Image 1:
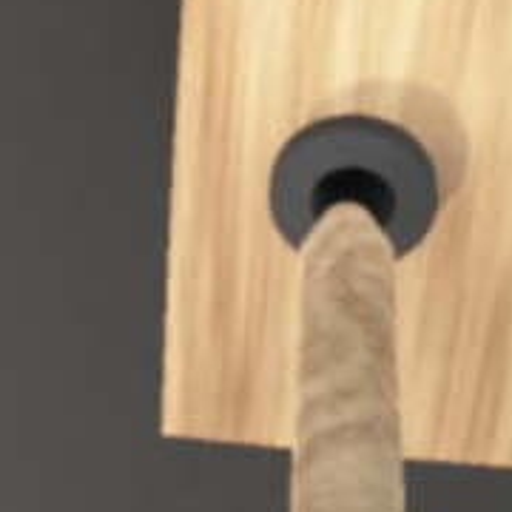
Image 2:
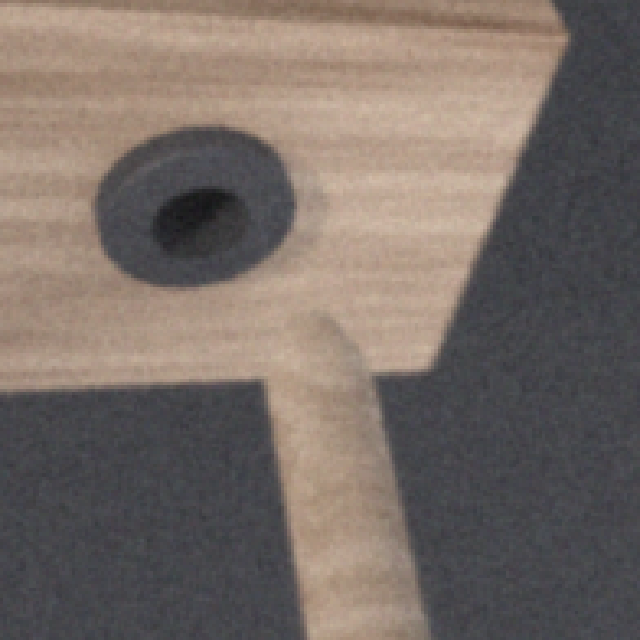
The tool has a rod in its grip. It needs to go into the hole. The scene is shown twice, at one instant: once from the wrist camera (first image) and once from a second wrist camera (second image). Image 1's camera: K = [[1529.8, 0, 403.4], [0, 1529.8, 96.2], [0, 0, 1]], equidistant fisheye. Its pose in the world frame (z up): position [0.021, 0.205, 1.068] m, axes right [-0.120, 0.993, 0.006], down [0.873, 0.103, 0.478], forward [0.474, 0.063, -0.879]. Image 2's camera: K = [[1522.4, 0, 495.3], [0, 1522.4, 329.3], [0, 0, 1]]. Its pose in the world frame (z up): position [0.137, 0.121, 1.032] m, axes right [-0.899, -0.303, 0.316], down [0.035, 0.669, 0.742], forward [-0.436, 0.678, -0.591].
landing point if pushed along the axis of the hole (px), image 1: [350, 148]
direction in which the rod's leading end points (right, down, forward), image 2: [-0.22, -0.77, 0.60]
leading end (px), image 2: [308, 327]
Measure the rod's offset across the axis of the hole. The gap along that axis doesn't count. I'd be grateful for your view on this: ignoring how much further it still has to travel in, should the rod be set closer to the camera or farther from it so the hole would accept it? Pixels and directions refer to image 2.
closer
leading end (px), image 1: [346, 222]
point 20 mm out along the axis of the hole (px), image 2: [252, 403]
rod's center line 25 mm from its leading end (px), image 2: [359, 591]
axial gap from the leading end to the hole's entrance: 13.0 mm
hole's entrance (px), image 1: [352, 203]
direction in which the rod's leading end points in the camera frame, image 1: [-0.03, -0.56, 0.83]
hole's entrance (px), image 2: [200, 224]
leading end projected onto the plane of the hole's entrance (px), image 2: [272, 216]
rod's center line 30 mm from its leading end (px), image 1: [347, 469]
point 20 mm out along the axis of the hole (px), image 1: [347, 324]
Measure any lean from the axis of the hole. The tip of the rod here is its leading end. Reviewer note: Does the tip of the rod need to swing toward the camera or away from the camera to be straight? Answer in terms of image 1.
The tip needs to swing 5° away from the camera.
